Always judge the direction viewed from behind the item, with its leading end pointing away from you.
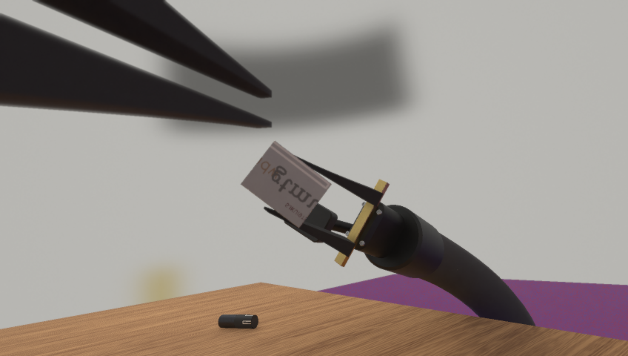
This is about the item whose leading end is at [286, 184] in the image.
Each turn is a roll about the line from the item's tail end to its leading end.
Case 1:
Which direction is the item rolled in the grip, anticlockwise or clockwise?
Anticlockwise
